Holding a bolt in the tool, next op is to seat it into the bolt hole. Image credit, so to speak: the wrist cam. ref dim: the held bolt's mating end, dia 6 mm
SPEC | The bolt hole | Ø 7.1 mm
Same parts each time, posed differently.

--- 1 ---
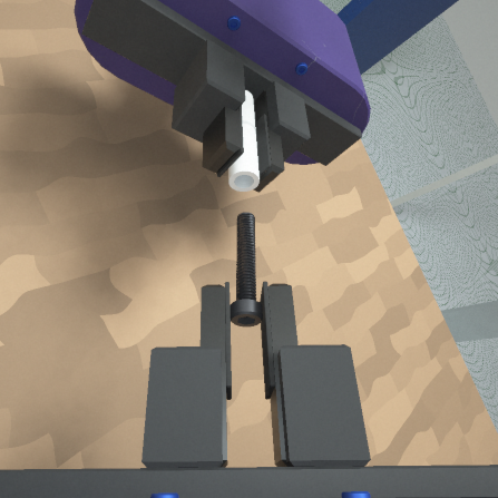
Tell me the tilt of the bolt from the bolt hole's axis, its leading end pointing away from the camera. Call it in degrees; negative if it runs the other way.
4

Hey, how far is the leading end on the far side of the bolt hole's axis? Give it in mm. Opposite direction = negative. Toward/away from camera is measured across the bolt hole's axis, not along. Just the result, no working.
-2.5

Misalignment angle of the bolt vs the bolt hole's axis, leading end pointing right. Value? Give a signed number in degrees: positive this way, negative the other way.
2

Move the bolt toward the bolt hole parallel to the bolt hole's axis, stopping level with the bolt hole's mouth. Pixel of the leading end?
(243, 176)

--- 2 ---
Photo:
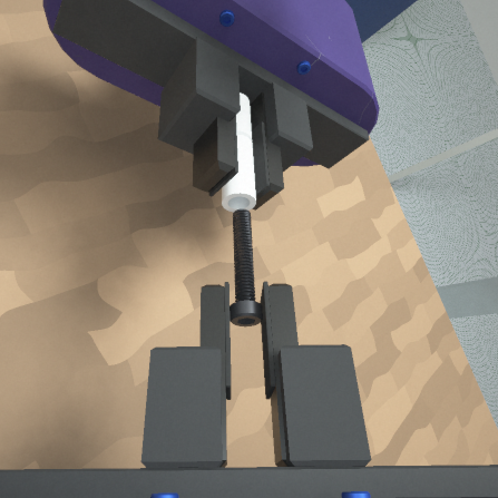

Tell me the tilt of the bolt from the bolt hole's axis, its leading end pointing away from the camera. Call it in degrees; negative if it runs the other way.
4

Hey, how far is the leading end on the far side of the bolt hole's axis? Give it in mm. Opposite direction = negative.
3.2

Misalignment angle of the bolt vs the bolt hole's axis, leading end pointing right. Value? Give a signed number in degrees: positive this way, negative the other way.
0

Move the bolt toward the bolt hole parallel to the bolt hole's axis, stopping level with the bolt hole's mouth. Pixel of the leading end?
(241, 208)

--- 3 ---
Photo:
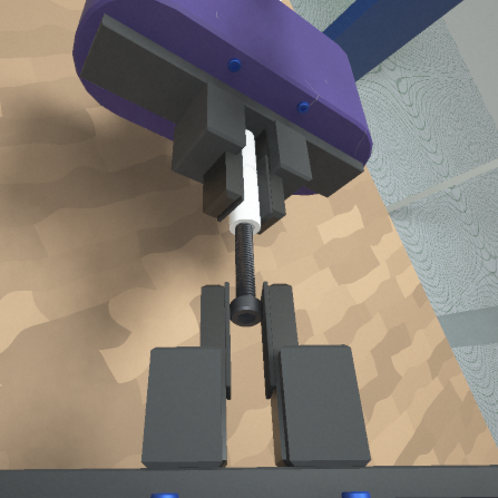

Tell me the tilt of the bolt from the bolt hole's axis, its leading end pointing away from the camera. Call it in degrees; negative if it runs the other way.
14

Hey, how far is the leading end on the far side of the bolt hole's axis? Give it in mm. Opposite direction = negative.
-4.4

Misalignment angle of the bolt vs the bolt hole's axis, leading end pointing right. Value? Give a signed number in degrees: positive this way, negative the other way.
1

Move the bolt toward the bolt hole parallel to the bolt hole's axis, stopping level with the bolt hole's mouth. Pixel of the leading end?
(243, 220)

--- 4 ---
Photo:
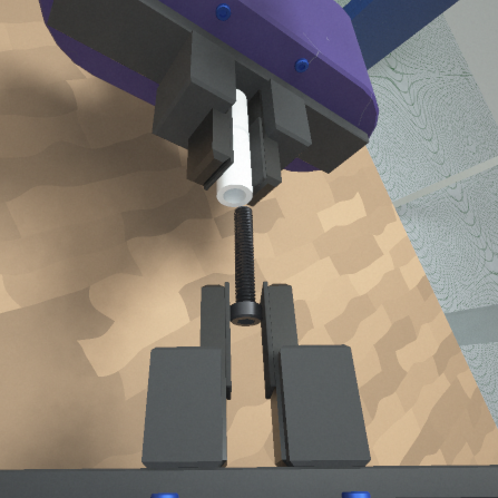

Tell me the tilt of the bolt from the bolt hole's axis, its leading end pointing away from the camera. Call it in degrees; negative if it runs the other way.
-3

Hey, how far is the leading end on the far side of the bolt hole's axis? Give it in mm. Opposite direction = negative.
7.2

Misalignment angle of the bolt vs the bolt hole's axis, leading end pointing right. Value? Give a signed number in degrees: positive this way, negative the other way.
1

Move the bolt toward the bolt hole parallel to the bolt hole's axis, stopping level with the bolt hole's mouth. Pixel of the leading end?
(243, 209)

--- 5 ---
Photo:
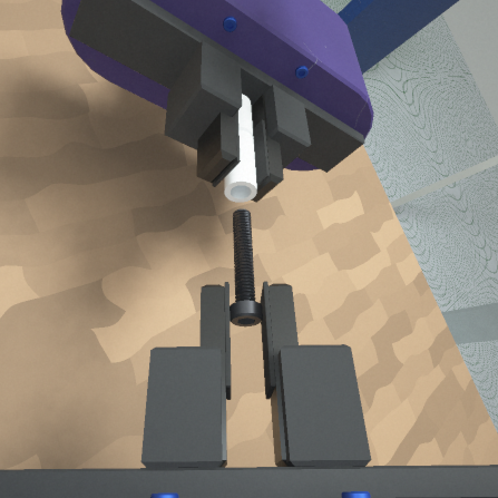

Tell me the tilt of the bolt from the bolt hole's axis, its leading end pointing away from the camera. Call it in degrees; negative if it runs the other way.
0

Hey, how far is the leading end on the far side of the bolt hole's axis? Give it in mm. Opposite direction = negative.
0.0

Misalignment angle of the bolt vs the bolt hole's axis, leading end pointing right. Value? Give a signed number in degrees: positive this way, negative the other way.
0

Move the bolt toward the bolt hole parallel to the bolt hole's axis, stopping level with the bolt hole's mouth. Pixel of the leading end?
(240, 192)

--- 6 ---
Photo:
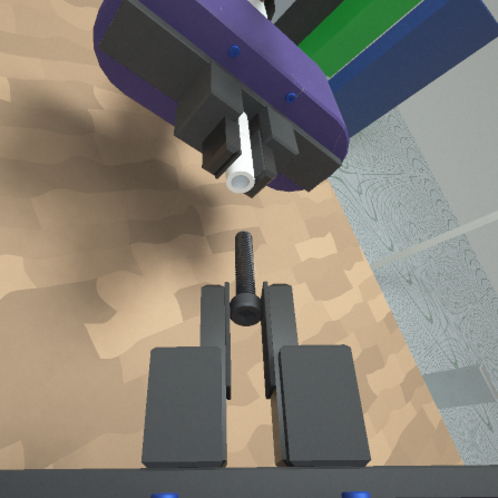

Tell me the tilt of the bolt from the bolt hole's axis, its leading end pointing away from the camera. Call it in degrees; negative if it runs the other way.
12

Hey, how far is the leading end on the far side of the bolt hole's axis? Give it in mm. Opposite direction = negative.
1.8

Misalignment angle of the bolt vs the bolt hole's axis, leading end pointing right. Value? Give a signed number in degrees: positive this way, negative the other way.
1

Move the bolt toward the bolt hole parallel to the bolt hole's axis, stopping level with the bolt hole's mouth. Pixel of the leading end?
(239, 186)
